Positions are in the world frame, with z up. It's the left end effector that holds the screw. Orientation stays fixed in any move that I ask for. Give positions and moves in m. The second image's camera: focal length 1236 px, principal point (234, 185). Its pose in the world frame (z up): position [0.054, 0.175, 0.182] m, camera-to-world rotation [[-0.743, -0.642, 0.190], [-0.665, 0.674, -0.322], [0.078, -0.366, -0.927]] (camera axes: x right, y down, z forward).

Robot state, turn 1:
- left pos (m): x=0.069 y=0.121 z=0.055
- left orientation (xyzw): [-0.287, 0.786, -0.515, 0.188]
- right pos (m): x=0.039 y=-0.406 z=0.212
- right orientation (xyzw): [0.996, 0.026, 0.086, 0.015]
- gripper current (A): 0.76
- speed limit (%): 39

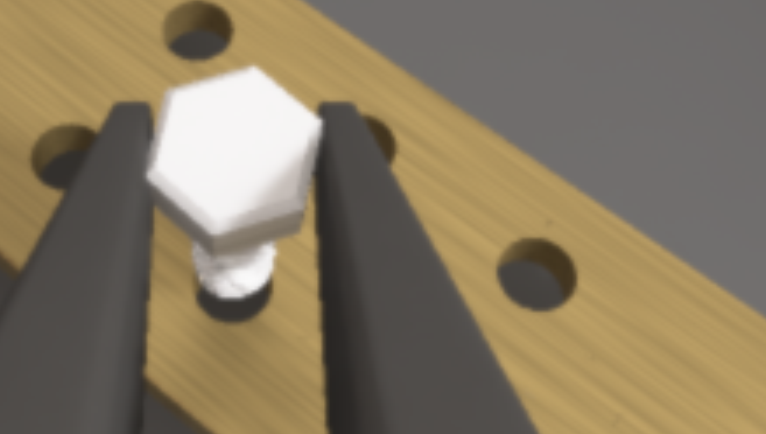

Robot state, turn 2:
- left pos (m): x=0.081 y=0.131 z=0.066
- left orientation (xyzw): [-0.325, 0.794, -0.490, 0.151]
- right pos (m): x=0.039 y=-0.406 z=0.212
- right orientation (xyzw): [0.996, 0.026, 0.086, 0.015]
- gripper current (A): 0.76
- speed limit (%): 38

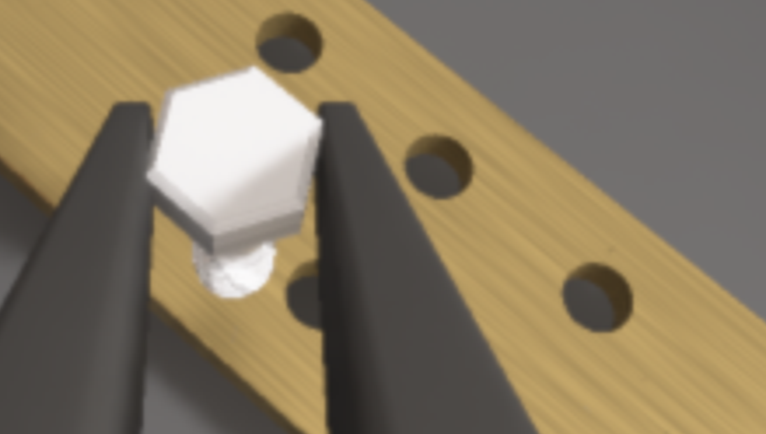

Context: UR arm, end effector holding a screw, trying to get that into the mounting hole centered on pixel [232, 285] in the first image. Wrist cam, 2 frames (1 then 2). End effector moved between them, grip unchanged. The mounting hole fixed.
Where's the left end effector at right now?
x=0.081 y=0.131 z=0.066

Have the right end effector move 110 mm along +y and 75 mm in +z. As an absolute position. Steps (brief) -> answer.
Now at x=0.039 y=-0.406 z=0.212
Move by x=0.000 y=0.110 z=0.075
x: 0.039 + 0.000 = 0.039
y: -0.406 + 0.110 = -0.296
z: 0.212 + 0.075 = 0.287
So: x=0.039 y=-0.296 z=0.287
